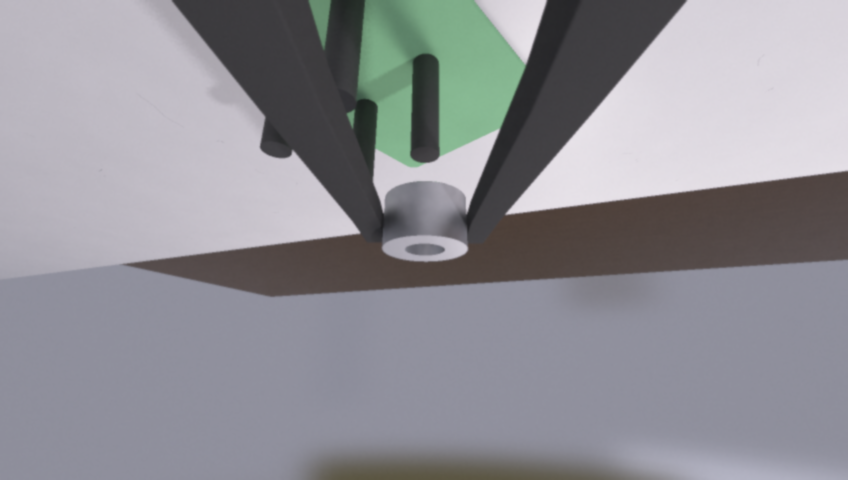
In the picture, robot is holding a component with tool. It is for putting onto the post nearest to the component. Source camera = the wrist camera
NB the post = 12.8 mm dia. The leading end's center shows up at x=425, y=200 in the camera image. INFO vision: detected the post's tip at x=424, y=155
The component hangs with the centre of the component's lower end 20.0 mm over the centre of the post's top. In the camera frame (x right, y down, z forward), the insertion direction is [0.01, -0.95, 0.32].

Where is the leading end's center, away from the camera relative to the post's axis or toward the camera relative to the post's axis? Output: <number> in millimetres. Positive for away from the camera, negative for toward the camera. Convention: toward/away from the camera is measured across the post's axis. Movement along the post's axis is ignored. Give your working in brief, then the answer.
Leading end at x=425, y=200, post at x=424, y=155
Gap along the axis ≈ 20.0 mm
Pushed straight on, it lands at x=425, y=158
Its miss has a component of 3.3 px away from the camera
Scale that way ≈ 1.25 px/mm
Offset = 3.3 / 1.25 = 2.6 mm
So: 2.6
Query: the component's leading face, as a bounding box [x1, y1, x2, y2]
[385, 180, 465, 215]
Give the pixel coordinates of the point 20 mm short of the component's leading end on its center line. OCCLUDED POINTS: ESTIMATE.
x=424, y=245
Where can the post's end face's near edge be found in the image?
x=425, y=146
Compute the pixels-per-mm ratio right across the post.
2.3
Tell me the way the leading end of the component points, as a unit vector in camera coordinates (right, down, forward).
[0.01, -0.95, 0.33]
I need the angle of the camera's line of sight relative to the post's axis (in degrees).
58 degrees
